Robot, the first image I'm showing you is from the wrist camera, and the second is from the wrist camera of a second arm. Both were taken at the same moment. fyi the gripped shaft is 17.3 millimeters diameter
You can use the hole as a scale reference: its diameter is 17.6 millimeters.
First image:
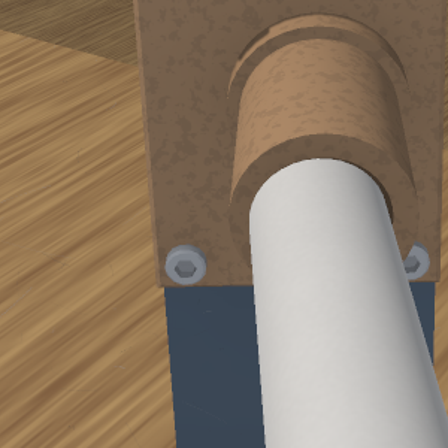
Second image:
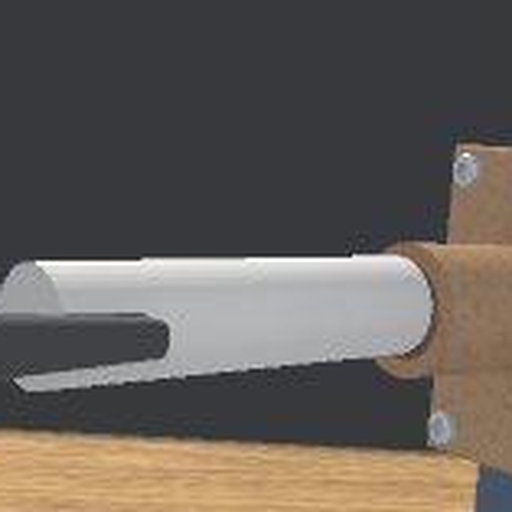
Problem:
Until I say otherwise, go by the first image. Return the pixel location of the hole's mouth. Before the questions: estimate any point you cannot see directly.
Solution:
(324, 218)
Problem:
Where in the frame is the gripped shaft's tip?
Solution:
(318, 219)
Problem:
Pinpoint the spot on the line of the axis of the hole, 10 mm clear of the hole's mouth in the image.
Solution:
(326, 263)
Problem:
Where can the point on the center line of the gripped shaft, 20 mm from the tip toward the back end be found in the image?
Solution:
(336, 318)
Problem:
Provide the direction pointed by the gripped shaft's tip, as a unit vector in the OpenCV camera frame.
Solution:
[-0.07, -0.37, 0.93]
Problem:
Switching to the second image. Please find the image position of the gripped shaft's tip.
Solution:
(395, 305)
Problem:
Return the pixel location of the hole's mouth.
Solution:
(404, 310)
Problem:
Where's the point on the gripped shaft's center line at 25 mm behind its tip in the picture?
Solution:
(289, 311)
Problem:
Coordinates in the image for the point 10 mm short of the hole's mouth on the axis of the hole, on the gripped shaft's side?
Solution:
(362, 311)
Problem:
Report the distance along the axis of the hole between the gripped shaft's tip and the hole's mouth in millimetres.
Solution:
1.7 mm
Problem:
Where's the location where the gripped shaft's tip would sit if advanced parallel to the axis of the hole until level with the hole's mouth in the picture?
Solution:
(402, 304)
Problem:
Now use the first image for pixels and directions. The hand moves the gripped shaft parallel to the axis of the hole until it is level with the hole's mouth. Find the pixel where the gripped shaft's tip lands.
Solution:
(318, 212)
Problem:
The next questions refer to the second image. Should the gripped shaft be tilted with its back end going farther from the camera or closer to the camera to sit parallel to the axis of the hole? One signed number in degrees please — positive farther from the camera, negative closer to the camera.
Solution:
4
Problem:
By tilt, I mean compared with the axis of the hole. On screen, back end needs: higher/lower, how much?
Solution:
Higher, 2°
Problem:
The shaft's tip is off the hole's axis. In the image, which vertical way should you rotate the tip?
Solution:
Down
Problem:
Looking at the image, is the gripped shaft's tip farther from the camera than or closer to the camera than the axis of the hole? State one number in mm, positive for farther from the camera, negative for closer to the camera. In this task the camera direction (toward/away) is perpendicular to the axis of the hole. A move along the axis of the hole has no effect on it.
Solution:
0.6
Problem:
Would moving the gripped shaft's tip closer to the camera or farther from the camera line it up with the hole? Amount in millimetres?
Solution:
0.6 mm closer
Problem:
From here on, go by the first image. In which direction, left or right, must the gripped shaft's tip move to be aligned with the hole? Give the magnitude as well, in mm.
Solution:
0.7 mm right
